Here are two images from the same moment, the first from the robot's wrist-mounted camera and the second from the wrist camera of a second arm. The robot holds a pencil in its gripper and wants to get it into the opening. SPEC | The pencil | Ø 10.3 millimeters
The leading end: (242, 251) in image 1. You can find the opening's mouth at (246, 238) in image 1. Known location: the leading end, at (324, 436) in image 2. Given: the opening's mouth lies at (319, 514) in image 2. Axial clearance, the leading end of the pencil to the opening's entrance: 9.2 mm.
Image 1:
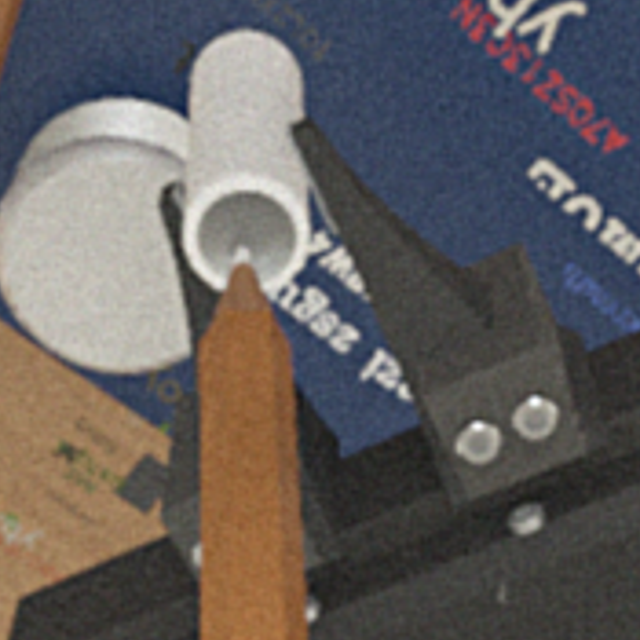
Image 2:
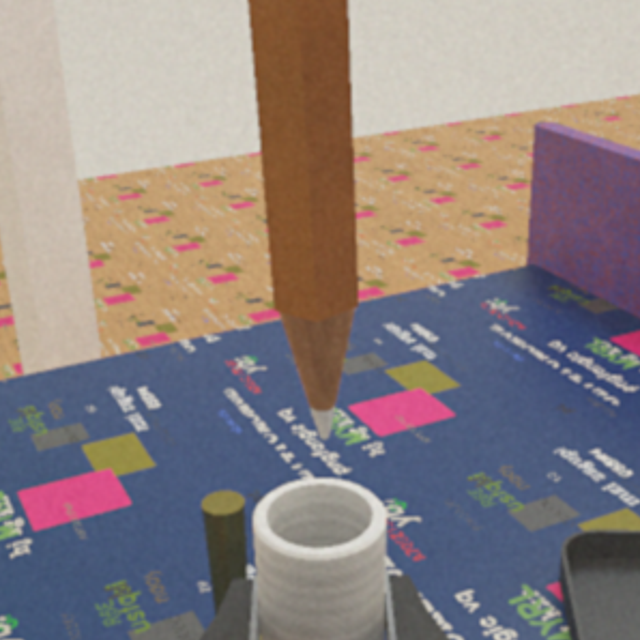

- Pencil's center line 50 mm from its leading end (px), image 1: (251, 523)
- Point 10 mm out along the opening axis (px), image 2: (317, 443)
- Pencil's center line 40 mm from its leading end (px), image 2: (304, 106)
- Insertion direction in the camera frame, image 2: [0.02, 0.87, 0.49]
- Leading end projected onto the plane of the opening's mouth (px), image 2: (325, 500)
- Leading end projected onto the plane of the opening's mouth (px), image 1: (242, 216)
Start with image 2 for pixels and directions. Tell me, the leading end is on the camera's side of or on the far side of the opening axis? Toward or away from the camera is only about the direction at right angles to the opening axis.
Far side
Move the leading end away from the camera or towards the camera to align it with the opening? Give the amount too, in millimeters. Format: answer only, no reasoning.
Towards, 2.8 mm
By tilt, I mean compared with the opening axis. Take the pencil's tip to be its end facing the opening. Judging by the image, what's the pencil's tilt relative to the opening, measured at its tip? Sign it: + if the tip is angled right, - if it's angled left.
2°
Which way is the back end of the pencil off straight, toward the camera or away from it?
Toward the camera, by 6°.
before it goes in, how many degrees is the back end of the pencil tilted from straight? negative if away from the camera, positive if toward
+6°
